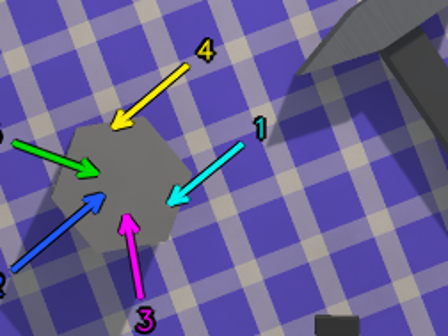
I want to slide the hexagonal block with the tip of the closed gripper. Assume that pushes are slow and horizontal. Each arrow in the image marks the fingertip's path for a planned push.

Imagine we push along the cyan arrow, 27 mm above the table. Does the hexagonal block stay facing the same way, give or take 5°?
No.
